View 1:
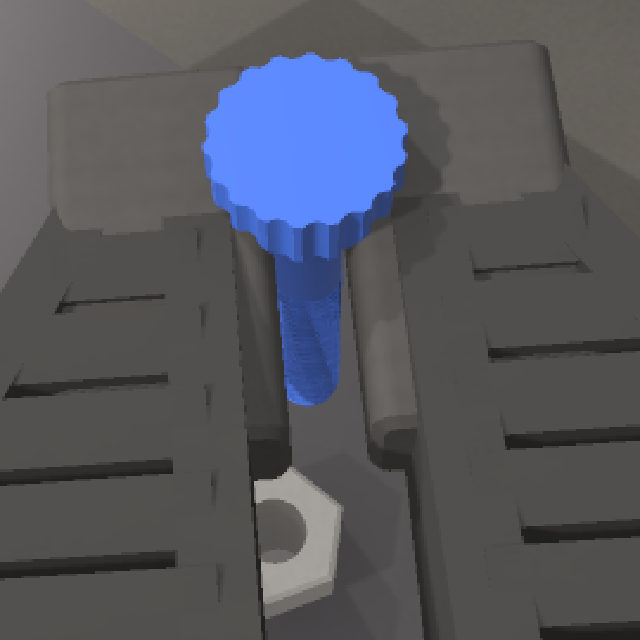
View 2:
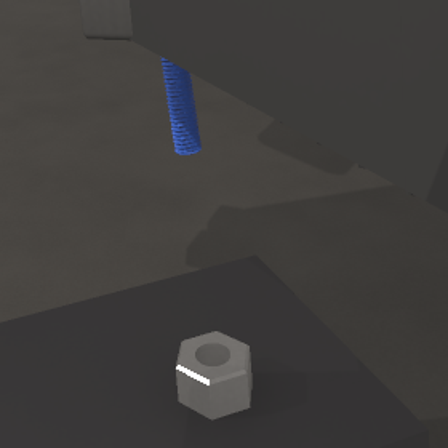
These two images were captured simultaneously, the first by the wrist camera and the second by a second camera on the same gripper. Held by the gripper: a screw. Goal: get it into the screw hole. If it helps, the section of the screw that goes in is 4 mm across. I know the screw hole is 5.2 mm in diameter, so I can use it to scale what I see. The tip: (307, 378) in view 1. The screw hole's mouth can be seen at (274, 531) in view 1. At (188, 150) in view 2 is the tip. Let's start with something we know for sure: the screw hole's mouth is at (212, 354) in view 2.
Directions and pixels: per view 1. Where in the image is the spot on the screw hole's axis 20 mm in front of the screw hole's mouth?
(267, 463)
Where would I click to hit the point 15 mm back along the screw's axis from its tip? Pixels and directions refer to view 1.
(306, 274)
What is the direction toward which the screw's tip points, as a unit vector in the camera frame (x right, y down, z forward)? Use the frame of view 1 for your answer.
[0.10, 0.50, 0.86]
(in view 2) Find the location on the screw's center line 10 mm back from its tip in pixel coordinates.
(178, 83)
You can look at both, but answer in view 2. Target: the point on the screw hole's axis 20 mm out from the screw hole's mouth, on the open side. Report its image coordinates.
(201, 228)
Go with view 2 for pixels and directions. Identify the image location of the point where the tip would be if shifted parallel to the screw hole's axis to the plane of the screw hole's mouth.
(205, 338)
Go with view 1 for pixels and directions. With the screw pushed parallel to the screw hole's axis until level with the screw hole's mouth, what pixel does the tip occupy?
(308, 498)
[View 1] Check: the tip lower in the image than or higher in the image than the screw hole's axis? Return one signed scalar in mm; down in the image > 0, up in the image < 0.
-2.6
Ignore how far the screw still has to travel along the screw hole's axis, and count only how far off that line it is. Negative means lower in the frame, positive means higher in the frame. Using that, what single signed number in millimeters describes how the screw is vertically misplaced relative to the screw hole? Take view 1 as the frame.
+2.6 mm
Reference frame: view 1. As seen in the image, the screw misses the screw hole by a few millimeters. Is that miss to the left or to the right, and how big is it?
To the right, 2.9 mm
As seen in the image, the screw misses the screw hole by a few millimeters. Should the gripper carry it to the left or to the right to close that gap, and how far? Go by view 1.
To the left, 2.9 mm
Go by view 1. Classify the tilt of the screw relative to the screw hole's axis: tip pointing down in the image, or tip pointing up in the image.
down
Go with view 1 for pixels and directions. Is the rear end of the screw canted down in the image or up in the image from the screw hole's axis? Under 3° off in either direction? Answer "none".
up
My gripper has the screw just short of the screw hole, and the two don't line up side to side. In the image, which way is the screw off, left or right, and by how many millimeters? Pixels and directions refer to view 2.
Left, 0.9 mm
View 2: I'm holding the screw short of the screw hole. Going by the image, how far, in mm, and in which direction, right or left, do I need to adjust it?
0.9 mm, right
